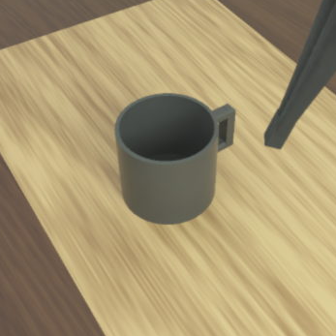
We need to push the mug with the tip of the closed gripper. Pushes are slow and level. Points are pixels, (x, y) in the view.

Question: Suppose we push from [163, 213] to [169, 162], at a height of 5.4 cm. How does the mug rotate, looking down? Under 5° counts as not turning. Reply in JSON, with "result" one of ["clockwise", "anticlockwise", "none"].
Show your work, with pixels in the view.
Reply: In the view, it goes mostly up.
The center of mass is at [172, 161]. Projected to the push's height, it's at [172, 144].
The push's line passes through the center of mass.
Pushing up, through the center of mass, slides it with almost no turn.
Answer: {"result": "none"}
